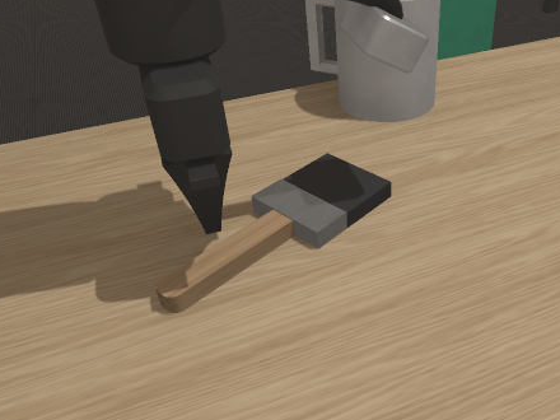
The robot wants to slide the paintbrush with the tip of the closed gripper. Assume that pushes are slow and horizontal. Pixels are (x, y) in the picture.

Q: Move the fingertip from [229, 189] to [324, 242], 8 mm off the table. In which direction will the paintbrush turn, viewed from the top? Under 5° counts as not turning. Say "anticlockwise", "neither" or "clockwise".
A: anticlockwise
